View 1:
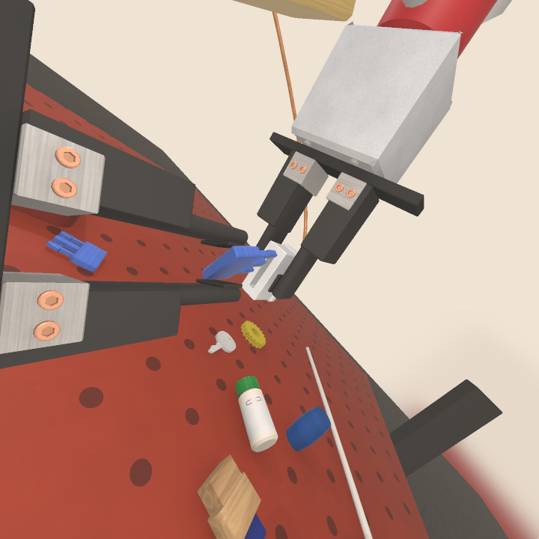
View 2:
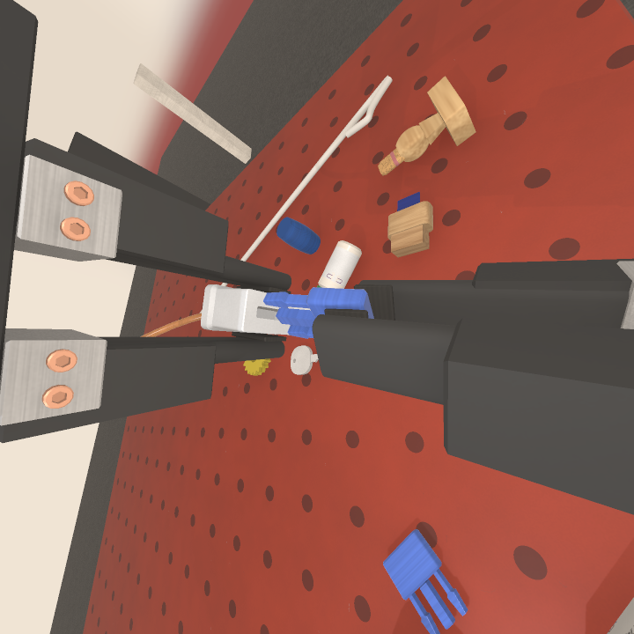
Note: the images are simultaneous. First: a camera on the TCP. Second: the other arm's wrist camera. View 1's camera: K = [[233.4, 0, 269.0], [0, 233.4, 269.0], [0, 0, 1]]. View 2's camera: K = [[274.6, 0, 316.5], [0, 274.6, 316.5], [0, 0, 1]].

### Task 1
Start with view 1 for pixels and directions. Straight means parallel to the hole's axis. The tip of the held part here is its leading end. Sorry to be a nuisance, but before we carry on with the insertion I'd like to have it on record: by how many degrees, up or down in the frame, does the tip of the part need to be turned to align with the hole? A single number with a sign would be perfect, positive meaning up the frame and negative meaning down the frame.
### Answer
-10.4°

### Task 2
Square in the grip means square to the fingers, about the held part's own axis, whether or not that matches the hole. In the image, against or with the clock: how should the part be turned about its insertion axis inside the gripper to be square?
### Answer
with the clock

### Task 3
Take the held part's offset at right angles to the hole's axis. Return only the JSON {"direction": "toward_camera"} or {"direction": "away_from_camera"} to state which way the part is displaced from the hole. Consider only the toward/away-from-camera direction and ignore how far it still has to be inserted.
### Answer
{"direction": "toward_camera"}

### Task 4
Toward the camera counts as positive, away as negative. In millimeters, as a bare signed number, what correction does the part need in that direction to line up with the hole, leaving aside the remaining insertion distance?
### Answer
-3

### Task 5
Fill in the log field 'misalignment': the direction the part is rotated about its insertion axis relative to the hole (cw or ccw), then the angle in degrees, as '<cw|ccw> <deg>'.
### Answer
cw 28.6

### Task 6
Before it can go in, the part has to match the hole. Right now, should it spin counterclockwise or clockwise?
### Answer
counterclockwise

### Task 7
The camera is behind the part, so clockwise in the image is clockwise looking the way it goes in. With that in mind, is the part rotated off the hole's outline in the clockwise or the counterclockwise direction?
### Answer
It's rotated off in the clockwise direction.

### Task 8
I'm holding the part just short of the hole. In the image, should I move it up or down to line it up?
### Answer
down

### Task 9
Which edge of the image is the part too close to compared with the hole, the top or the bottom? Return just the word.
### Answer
top

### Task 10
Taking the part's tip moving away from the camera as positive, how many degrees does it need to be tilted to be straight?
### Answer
5.1°

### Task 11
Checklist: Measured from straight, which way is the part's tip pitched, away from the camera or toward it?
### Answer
The tip is pitched 5.1° toward the camera.

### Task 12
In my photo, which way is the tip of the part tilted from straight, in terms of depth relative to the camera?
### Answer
Toward the camera
